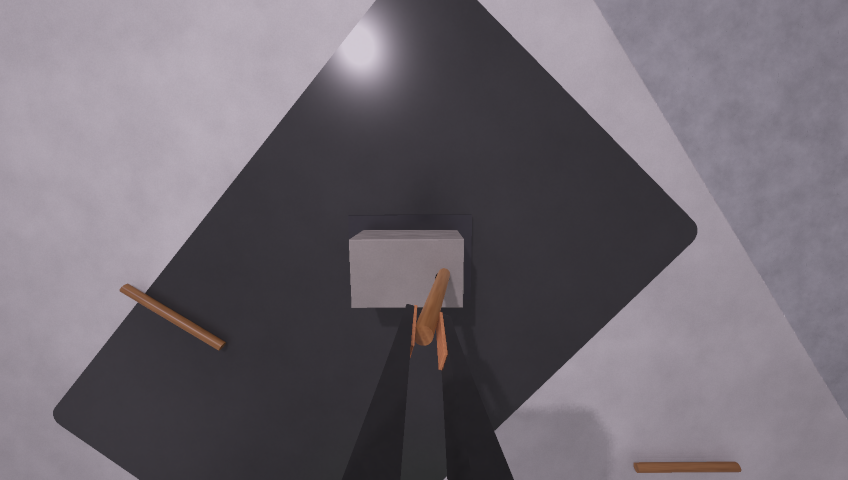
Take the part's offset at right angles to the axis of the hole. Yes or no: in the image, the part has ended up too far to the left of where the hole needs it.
No
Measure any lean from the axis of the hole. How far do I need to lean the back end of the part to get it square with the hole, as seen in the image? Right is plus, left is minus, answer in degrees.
8°
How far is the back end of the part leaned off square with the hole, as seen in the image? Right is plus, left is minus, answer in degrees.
-8°
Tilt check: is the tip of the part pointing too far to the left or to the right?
right
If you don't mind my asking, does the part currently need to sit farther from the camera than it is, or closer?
farther
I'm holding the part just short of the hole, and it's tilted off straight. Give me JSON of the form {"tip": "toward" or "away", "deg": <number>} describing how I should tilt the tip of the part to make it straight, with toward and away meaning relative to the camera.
{"tip": "toward", "deg": 3}
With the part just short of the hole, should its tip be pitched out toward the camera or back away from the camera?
Out toward the camera
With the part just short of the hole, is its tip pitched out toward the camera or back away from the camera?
Back away from the camera
